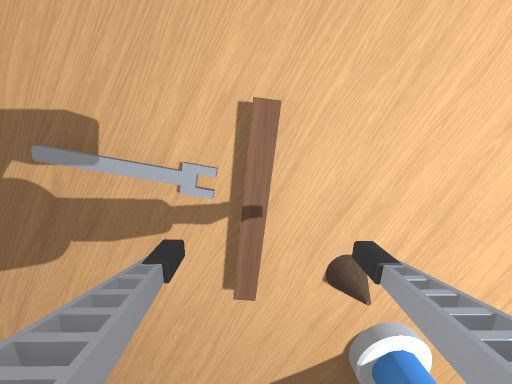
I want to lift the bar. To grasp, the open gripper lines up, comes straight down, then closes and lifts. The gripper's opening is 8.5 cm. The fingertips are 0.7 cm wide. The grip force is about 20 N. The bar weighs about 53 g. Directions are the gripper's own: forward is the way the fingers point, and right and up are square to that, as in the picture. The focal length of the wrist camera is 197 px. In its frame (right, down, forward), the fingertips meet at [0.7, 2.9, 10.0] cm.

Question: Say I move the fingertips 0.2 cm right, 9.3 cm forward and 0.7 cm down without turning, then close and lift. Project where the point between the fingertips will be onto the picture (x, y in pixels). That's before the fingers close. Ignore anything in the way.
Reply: [262, 206]

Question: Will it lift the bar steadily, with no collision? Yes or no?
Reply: Yes
